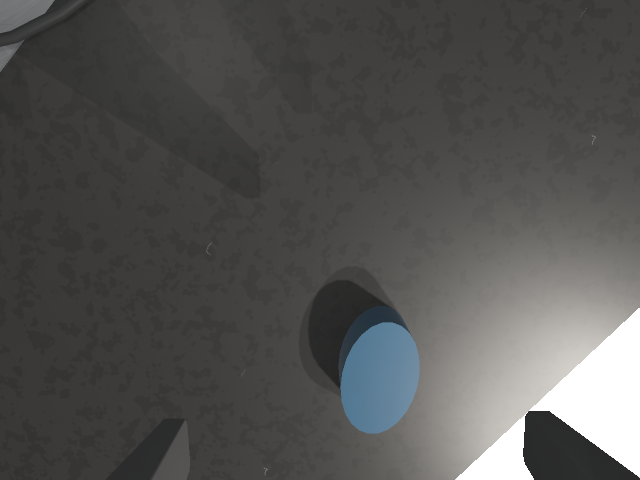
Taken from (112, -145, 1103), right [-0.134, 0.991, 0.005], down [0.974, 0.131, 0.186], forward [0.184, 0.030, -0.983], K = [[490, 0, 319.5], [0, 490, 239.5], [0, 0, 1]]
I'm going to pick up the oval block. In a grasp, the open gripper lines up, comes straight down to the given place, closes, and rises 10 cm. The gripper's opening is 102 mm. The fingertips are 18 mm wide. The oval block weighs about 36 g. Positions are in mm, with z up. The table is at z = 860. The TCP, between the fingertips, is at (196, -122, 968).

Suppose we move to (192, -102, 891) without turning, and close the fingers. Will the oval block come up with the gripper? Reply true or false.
false
